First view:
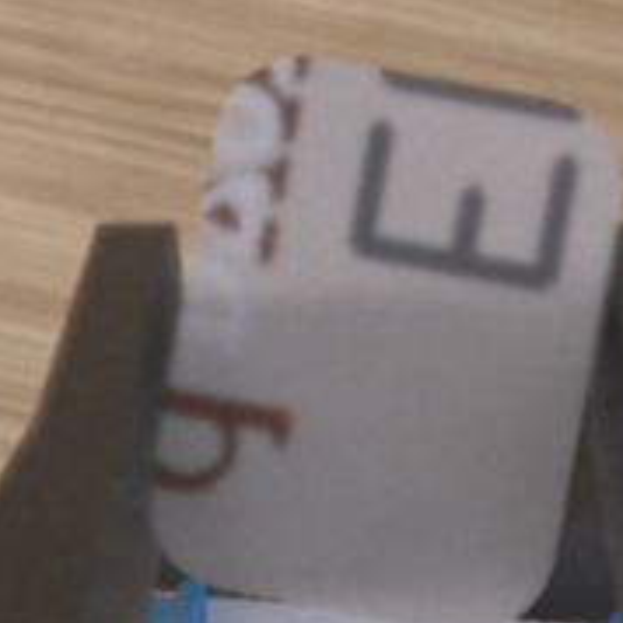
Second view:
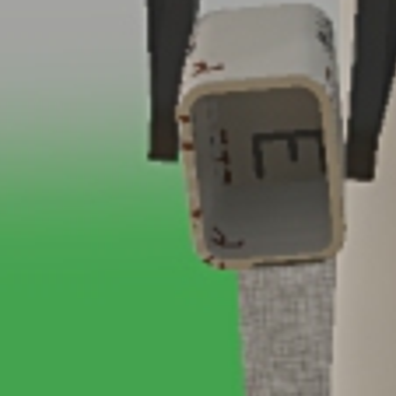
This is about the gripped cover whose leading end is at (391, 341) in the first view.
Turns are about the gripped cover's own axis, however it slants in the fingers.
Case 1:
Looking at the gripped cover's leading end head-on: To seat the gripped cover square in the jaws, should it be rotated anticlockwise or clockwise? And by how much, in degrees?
clockwise, 11 deg
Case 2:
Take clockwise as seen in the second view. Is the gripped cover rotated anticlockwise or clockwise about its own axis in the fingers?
anticlockwise
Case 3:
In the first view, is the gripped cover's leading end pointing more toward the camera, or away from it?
away
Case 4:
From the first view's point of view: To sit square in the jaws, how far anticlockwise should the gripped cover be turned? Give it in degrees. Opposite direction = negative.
11
